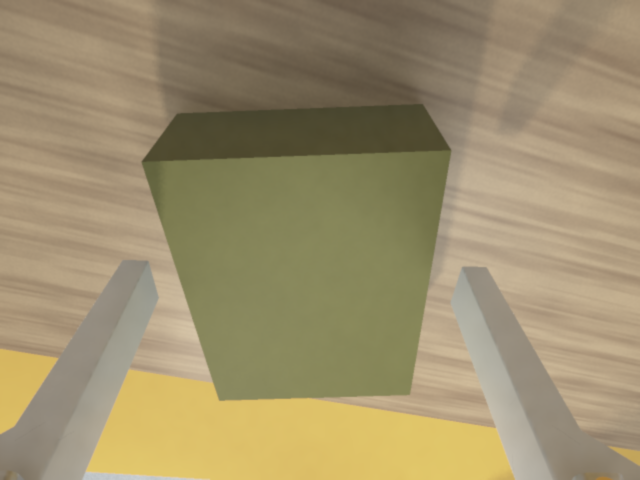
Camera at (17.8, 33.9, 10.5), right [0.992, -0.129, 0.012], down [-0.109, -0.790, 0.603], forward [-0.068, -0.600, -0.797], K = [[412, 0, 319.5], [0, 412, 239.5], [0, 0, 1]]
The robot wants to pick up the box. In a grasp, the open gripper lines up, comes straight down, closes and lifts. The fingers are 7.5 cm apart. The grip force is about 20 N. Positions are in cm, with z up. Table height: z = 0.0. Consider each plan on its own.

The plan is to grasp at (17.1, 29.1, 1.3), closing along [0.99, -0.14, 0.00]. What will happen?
It's held firmly, and lifts cleanly.

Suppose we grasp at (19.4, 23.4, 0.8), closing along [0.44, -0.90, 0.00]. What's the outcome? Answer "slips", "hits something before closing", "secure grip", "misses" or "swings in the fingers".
hits something before closing

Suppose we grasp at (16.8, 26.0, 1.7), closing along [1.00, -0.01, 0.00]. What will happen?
It's held firmly, and lifts cleanly.

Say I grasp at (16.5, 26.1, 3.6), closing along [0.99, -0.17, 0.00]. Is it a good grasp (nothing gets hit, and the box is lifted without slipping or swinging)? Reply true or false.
false

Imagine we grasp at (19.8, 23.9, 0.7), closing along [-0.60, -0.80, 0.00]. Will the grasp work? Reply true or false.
false

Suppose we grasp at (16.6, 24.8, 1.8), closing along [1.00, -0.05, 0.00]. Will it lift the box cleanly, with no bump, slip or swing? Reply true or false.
true

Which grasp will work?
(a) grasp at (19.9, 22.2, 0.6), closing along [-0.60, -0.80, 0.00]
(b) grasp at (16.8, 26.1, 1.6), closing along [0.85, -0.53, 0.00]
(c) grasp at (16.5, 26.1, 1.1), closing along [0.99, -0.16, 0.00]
(c)

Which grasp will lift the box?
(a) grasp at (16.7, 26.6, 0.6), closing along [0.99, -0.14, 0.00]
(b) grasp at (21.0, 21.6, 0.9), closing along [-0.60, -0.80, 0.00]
(a)
